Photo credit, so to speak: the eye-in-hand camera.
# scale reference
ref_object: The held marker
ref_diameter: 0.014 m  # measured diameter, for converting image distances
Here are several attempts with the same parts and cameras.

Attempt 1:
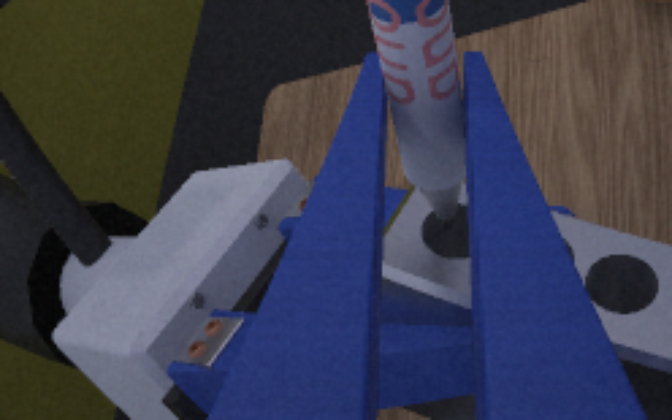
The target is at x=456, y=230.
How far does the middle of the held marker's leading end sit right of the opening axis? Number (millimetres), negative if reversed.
-2

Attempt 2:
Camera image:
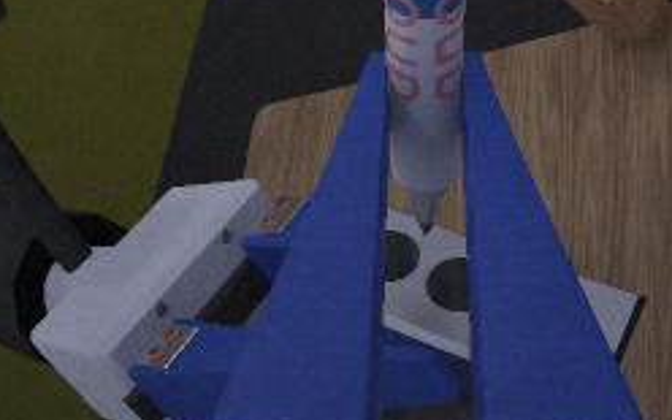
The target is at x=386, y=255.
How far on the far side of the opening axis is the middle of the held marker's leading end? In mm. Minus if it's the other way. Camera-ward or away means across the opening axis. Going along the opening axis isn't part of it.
-6
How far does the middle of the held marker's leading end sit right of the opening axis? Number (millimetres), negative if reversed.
9

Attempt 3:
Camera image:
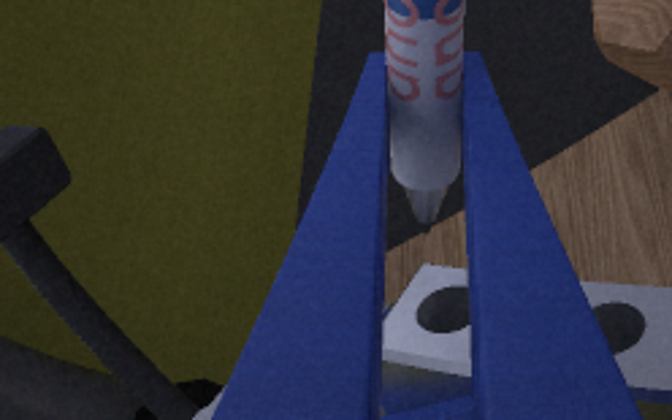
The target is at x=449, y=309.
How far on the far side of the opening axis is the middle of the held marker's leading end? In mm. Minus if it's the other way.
4
